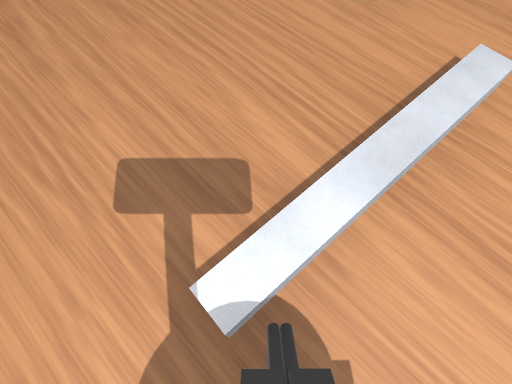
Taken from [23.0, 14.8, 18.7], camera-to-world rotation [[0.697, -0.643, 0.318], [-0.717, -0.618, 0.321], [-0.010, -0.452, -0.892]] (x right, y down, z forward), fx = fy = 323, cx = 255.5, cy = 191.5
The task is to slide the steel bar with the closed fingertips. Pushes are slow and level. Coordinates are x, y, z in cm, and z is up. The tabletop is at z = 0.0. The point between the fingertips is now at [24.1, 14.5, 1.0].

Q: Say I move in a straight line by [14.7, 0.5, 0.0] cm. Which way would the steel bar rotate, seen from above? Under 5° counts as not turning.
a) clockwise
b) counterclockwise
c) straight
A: c

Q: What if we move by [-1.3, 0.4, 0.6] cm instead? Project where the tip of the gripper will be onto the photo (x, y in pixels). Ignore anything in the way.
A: [255, 358]

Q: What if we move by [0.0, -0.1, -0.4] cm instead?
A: [280, 344]
